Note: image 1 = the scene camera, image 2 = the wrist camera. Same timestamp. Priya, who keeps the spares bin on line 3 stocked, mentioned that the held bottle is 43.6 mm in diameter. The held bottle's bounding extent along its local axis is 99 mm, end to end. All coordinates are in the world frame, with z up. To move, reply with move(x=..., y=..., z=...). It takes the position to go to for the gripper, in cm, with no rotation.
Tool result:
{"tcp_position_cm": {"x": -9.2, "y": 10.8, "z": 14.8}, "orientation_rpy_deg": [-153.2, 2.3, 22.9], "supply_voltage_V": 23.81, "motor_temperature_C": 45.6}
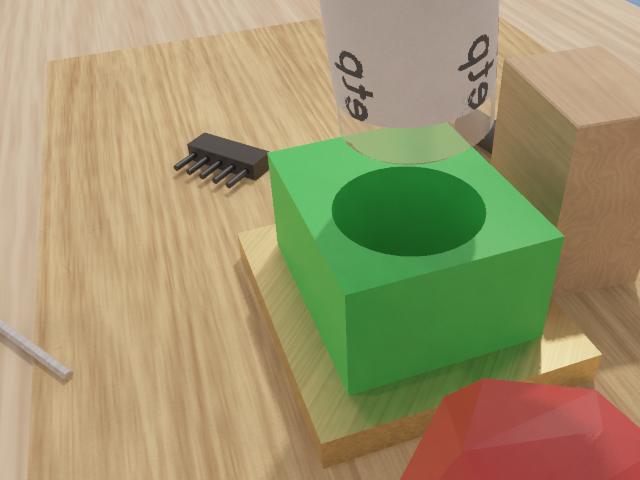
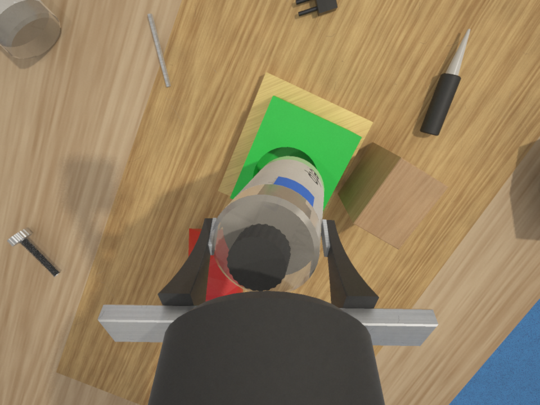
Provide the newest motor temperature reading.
45.6 C
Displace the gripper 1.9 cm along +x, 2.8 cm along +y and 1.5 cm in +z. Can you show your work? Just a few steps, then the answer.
Now at {"x": -9.2, "y": 10.8, "z": 14.8}
Move by {"x": 1.9, "y": 2.8, "z": 1.5}
x: -9.2 + 1.9 = -7.3
y: 10.8 + 2.8 = 13.6
z: 14.8 + 1.5 = 16.3
Answer: move(x=-7.3, y=13.6, z=16.3)
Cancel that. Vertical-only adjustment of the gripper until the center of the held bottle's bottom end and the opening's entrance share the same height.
move(x=-9.2, y=10.8, z=12.0)
